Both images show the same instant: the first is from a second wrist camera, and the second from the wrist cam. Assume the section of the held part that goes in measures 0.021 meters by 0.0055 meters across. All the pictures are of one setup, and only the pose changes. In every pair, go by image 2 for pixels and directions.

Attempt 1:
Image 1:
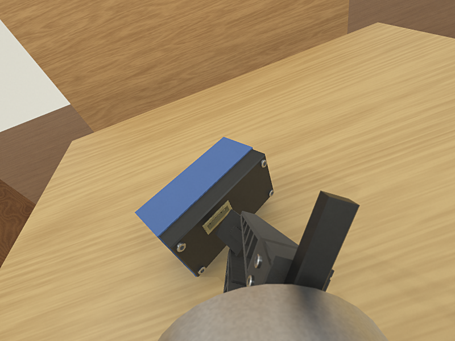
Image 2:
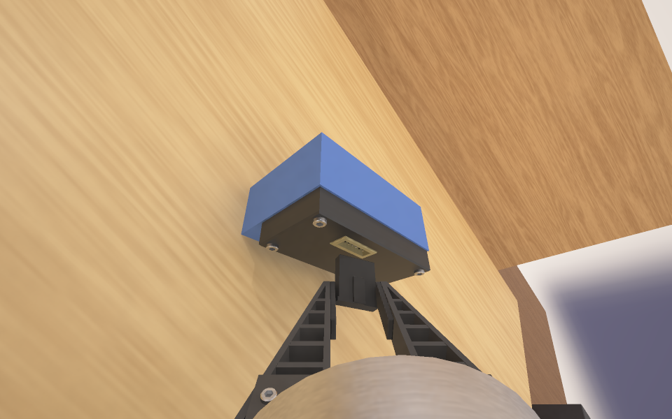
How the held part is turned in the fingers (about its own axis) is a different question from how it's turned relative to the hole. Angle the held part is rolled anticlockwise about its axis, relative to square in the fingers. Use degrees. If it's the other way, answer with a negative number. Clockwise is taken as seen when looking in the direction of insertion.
-23
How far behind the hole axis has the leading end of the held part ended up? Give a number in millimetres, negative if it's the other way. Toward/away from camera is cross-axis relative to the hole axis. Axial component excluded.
0
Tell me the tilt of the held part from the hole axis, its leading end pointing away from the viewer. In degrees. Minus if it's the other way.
+5
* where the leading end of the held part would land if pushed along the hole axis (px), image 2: [354, 248]
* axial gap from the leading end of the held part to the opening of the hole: 7 mm

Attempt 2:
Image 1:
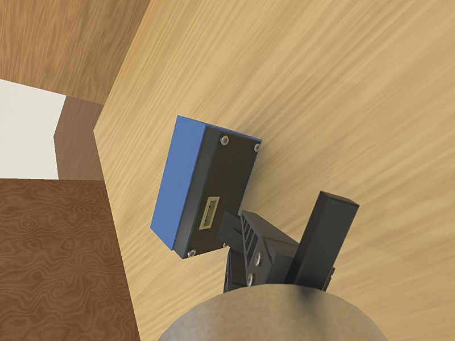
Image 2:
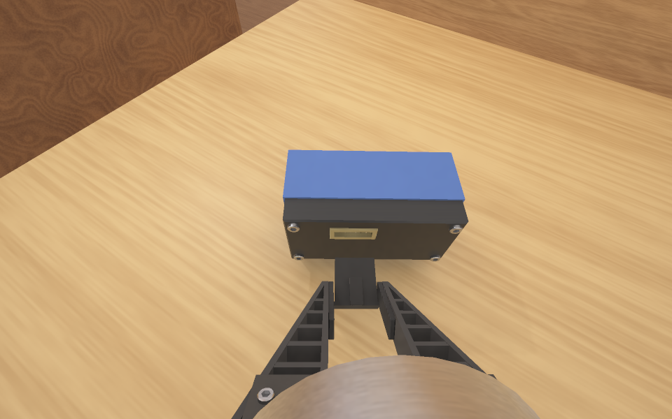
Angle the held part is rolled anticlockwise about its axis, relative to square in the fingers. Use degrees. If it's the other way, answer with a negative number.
0
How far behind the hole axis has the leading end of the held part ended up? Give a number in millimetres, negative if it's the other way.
0
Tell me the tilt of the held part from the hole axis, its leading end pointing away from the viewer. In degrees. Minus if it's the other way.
0
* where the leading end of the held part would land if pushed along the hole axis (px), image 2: [353, 234]
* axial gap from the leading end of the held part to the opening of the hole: 15 mm

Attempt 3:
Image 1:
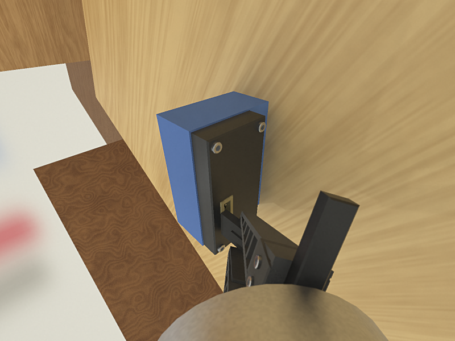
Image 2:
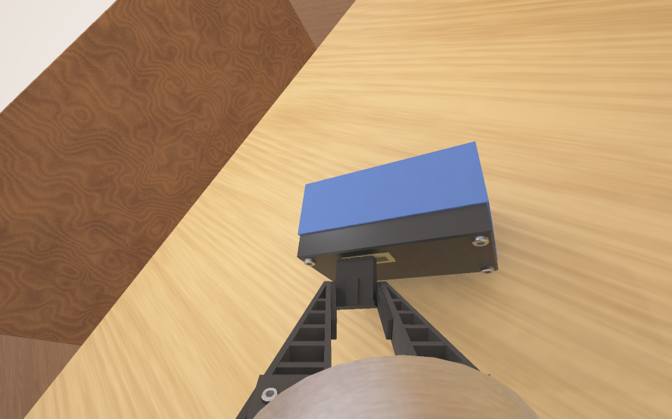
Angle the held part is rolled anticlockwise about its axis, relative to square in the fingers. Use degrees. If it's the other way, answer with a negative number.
+27
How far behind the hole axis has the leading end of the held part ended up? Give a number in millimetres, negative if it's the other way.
-2
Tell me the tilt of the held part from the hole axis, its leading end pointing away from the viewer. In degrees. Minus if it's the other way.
+1
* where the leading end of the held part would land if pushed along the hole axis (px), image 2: [356, 258]
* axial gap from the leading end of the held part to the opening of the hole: 0 mm

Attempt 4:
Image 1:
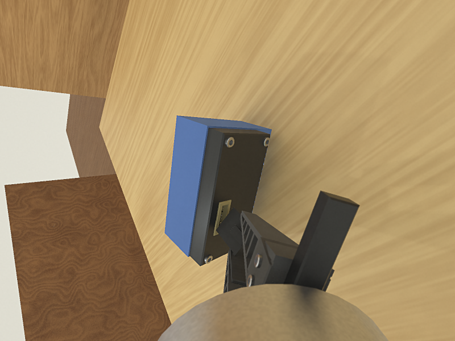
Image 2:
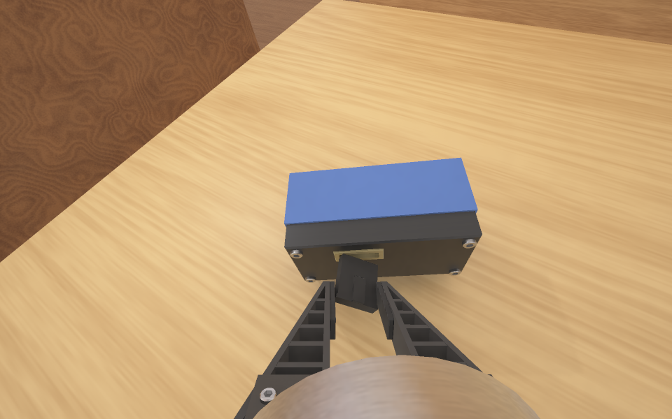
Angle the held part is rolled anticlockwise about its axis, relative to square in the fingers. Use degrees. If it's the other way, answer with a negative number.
-21
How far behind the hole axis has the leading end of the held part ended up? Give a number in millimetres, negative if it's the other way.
+2
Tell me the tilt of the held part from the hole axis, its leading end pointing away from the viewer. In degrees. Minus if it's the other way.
+9
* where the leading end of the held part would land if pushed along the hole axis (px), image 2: [358, 257]
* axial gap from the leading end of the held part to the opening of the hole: 2 mm

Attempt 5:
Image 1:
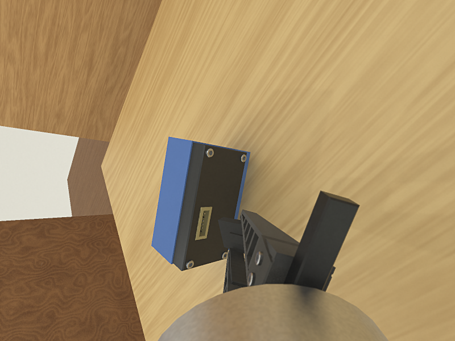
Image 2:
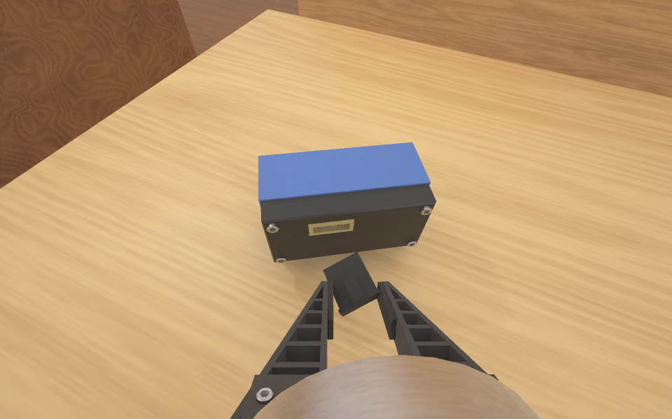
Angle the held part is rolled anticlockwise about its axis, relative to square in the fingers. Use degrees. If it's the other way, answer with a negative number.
+20
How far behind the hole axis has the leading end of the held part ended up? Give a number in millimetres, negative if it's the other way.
0
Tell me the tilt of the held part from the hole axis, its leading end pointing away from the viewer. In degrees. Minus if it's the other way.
+3
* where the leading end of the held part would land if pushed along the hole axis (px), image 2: [334, 227]
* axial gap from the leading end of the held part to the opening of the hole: 23 mm

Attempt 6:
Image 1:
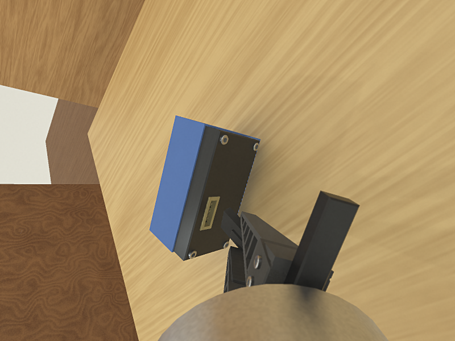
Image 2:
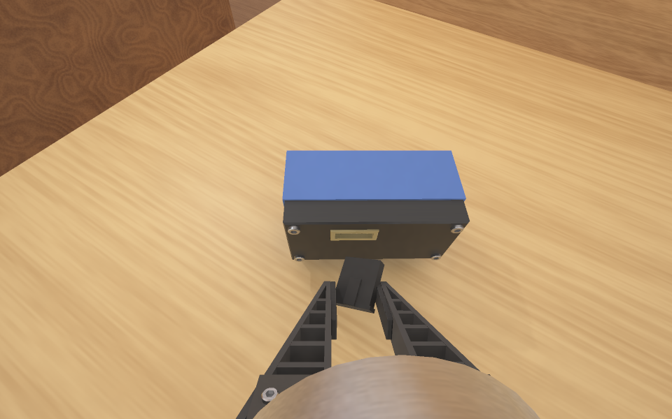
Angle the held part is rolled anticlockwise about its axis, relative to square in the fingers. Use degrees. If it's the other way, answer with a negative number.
+30
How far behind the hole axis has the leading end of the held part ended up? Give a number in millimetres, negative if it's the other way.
-1
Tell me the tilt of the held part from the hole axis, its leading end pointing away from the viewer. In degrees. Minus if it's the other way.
-3
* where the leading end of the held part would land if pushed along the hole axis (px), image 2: [362, 234]
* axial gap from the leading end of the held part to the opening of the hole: 15 mm
